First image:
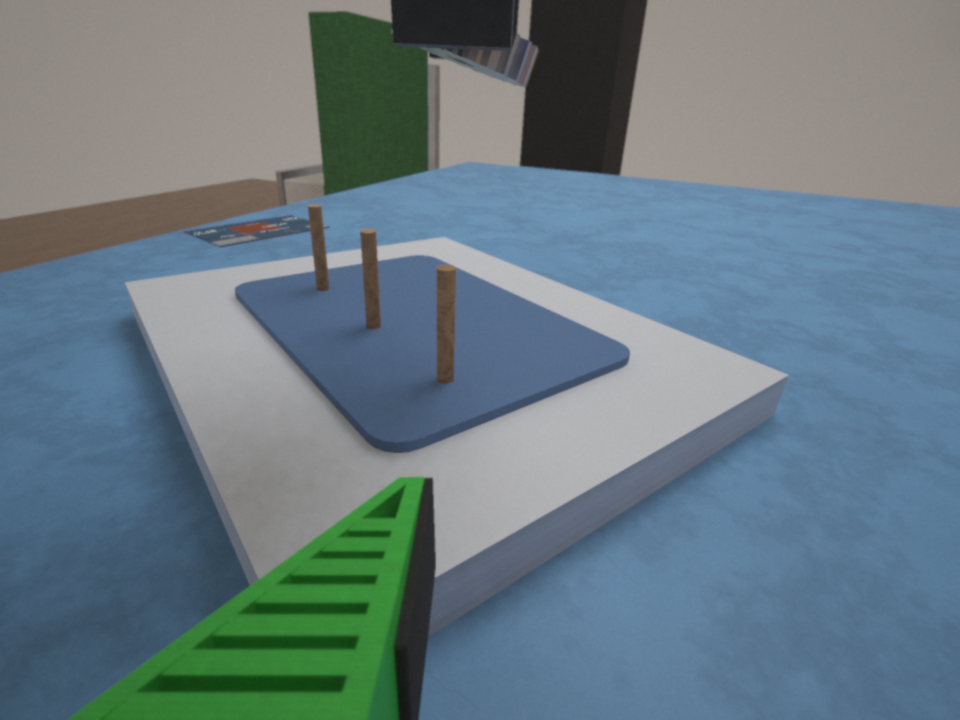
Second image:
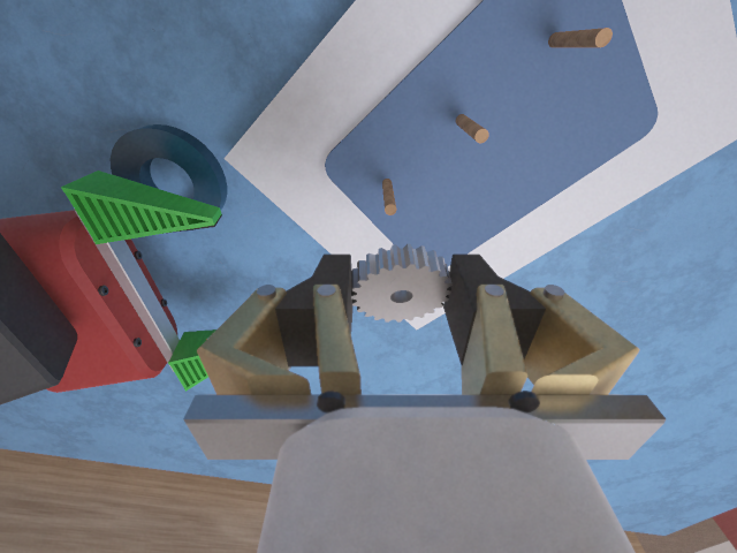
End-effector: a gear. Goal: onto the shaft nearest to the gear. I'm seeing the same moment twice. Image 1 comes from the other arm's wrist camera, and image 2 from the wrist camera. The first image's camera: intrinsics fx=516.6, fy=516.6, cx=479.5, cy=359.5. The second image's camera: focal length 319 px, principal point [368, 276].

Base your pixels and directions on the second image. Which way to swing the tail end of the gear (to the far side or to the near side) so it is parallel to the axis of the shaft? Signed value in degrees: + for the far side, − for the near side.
-17.0

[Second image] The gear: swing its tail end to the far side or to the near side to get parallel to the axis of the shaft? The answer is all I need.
Near side

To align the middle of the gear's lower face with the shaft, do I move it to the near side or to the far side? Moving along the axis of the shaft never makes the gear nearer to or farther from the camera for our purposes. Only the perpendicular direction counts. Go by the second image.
Near side

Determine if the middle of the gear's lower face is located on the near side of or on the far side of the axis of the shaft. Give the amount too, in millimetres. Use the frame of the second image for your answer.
Far side, 3 mm
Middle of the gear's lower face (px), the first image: [460, 61]
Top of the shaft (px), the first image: [446, 267]
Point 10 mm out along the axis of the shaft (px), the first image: [446, 231]
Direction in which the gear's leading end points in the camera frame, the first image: [-0.33, 0.85, 0.41]
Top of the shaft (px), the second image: [390, 209]
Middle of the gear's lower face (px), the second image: [399, 277]
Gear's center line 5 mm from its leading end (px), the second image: [400, 289]
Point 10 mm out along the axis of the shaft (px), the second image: [391, 219]
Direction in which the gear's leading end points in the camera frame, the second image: [-0.04, -0.79, 0.61]
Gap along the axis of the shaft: 49 mm
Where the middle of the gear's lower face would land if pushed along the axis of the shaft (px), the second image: [390, 215]
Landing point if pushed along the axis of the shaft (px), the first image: [455, 268]

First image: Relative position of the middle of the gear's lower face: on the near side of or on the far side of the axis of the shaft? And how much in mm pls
0 mm

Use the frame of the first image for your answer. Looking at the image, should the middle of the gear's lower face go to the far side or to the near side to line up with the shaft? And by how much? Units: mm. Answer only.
0 mm
